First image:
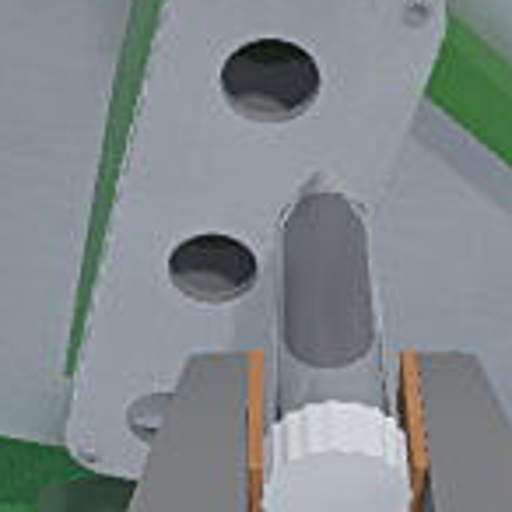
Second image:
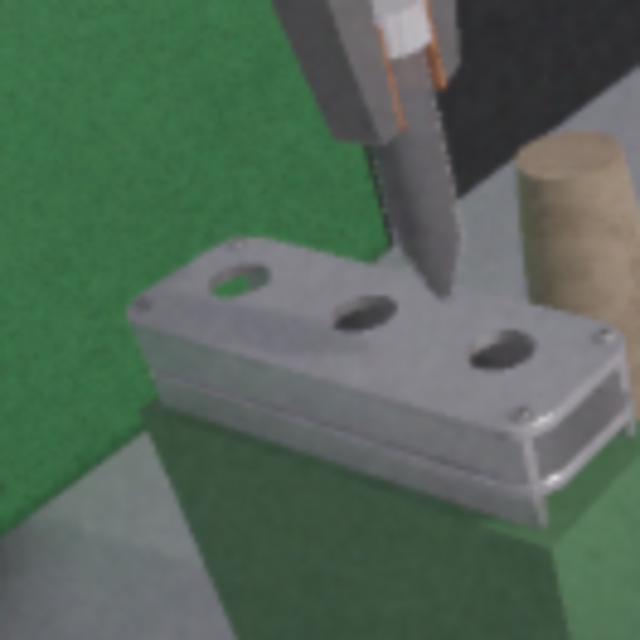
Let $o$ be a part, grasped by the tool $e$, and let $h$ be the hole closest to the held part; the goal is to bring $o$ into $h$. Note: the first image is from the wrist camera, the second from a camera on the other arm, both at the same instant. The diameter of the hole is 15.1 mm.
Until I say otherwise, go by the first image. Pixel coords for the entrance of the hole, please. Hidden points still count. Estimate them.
(270, 81)
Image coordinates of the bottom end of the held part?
(320, 178)
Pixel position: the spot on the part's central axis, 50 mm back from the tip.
(333, 437)
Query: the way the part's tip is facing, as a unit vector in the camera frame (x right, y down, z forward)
[0.00, -0.60, 0.80]
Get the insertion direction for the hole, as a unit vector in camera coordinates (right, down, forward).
[0.00, -0.60, 0.80]
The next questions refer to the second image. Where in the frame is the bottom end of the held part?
(444, 298)
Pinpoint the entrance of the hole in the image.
(500, 349)
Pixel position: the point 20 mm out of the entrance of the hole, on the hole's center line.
(482, 266)
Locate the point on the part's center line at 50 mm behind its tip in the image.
(386, 55)
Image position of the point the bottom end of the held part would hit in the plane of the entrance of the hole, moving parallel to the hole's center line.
(460, 367)
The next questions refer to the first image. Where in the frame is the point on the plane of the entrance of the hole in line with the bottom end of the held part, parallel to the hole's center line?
(317, 115)
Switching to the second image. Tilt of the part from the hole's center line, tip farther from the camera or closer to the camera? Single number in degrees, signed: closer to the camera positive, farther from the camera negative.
0
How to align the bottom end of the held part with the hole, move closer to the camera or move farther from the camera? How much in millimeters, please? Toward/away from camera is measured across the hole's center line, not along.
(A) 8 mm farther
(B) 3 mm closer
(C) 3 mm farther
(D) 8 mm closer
C
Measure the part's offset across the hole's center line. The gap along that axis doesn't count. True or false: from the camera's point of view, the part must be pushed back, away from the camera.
True
